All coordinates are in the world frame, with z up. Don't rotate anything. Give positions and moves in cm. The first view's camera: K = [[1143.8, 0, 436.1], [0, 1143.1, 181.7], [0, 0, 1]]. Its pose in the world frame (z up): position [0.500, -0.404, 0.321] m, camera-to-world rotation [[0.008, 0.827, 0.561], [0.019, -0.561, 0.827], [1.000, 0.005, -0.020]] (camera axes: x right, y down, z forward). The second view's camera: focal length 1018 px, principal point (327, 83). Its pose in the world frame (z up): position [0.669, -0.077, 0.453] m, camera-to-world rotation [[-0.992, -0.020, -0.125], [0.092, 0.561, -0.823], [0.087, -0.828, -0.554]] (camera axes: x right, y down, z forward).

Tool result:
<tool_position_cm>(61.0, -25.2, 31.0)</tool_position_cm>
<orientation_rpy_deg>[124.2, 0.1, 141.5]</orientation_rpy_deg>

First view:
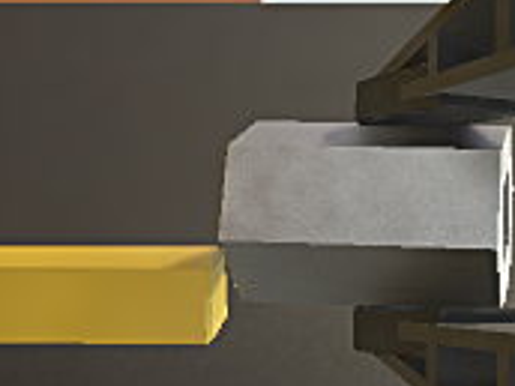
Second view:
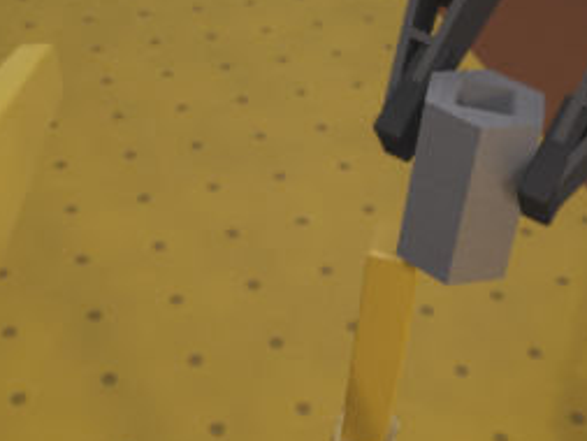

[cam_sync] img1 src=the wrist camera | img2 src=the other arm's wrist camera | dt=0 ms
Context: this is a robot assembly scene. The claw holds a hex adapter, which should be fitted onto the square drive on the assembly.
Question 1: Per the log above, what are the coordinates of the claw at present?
(61.0, -25.2, 31.0)
